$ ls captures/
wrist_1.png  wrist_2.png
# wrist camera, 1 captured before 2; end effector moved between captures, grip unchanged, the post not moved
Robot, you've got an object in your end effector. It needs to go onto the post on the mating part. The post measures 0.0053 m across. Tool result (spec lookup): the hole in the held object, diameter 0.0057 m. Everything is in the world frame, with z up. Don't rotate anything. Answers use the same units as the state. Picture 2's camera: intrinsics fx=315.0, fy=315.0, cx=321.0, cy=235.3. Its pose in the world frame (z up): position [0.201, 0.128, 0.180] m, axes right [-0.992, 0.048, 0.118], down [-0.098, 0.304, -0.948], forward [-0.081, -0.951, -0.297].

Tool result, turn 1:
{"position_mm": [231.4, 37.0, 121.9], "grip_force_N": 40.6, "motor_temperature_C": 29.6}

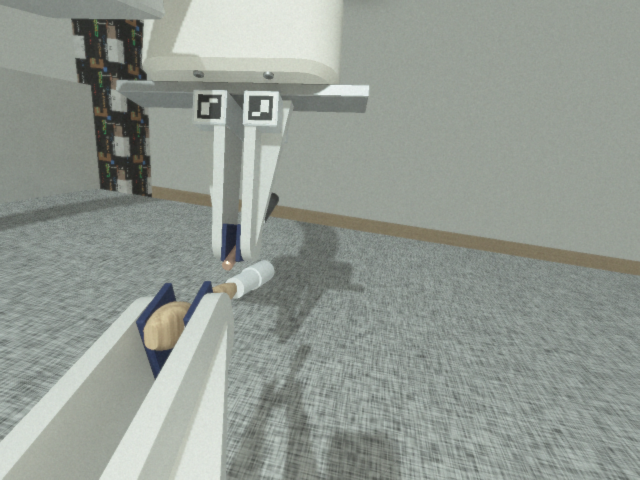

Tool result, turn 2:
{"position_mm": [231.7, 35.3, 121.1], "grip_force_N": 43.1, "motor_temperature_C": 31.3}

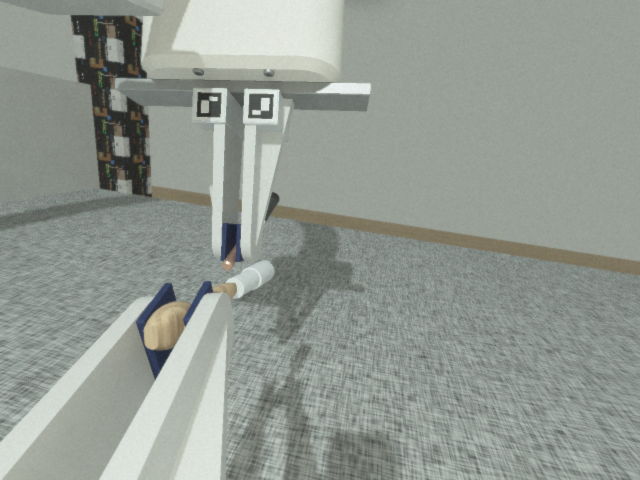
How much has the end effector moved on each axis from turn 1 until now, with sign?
[0.3, -1.7, -0.8]
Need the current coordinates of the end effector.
[231.7, 35.3, 121.1]
